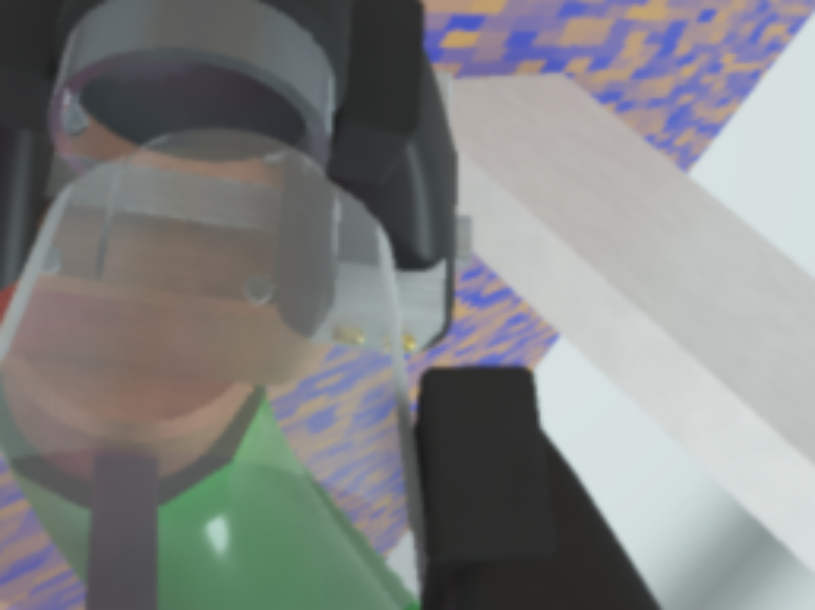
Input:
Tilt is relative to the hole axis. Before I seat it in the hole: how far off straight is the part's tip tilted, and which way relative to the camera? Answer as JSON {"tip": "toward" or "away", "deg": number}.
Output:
{"tip": "away", "deg": 2}
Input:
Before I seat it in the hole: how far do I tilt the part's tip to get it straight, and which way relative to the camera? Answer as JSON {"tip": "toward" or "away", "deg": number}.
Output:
{"tip": "toward", "deg": 2}
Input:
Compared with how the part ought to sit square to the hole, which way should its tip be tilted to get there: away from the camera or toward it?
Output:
Toward it
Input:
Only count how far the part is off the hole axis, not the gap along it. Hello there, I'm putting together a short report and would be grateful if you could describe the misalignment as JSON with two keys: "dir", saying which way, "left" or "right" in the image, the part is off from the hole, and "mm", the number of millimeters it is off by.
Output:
{"dir": "right", "mm": 4.9}
